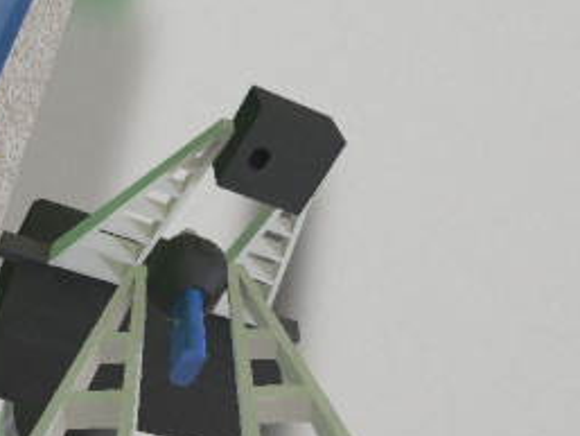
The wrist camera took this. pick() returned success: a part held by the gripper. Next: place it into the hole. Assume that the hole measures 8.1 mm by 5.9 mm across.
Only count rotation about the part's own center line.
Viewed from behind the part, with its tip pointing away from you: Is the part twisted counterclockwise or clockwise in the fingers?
clockwise

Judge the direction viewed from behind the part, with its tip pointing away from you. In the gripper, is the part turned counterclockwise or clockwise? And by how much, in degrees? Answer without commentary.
clockwise, 26°

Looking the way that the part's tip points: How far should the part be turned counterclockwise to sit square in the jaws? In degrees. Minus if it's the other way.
26

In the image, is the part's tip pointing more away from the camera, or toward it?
away
